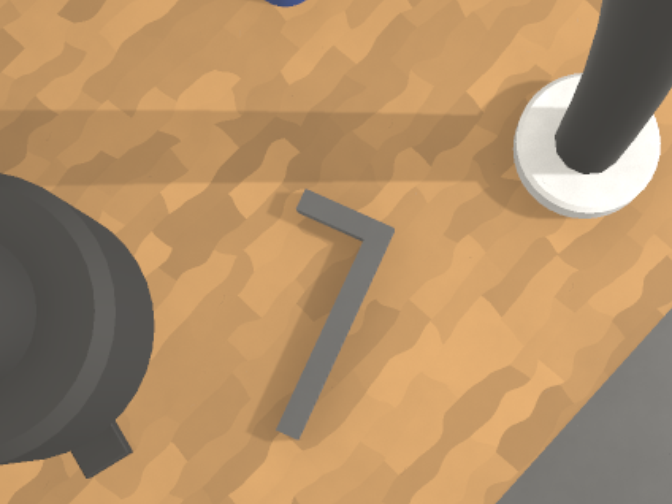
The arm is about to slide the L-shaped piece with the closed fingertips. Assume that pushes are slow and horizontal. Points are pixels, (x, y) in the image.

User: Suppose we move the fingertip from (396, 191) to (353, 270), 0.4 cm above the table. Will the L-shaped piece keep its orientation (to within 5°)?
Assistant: Yes
